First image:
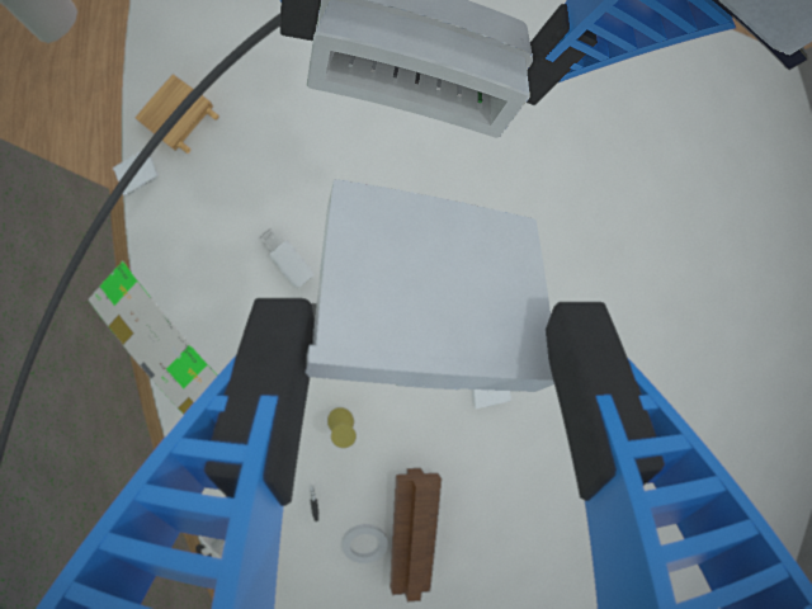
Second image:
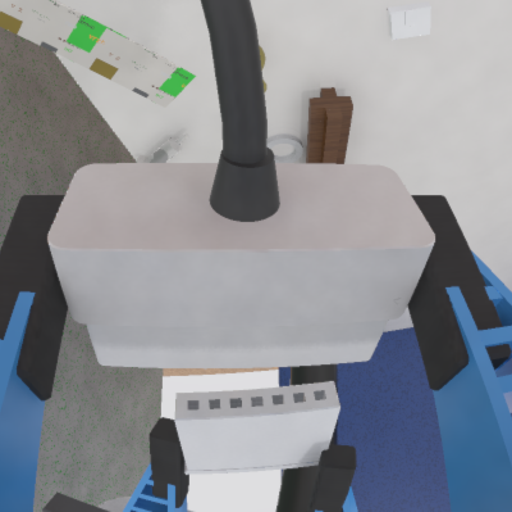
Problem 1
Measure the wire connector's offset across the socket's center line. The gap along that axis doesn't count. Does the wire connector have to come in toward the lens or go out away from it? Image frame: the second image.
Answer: in
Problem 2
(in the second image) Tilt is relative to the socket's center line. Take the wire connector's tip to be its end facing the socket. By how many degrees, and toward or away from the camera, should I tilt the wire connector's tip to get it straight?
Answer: 4 degrees, toward the camera.
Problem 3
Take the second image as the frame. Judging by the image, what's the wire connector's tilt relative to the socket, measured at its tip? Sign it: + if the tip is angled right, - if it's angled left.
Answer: -5°
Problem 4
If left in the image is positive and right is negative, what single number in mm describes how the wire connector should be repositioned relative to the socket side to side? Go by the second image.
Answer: +5 mm
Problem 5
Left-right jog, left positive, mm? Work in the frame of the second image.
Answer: 5 mm
